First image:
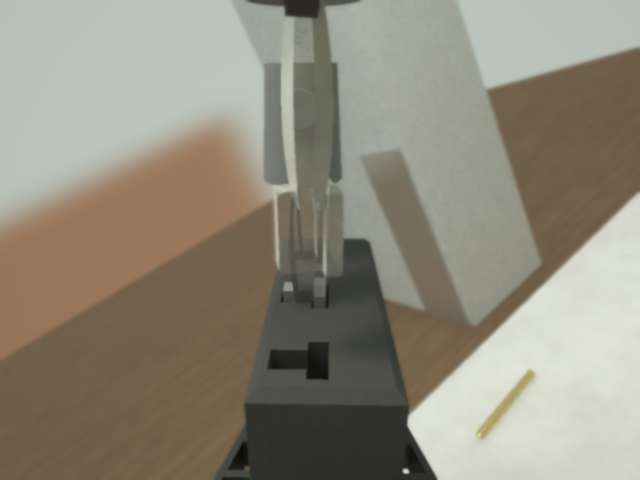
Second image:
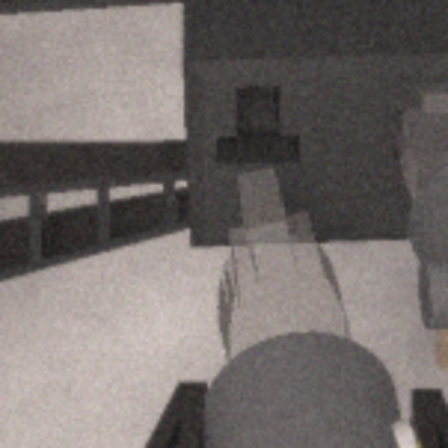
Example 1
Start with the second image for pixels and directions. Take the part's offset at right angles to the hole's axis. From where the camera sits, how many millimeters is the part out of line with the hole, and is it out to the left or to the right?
1.1 mm, to the left
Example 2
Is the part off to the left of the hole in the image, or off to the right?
It's off to the left.
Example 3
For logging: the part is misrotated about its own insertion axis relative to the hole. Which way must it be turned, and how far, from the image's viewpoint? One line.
clockwise 13 degrees
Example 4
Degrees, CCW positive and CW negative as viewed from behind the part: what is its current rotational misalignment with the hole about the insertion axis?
13°
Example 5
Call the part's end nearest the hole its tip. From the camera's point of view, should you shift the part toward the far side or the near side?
The near side
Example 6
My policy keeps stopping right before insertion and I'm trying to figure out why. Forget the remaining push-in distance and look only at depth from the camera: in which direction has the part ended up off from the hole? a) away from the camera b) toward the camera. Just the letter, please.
a
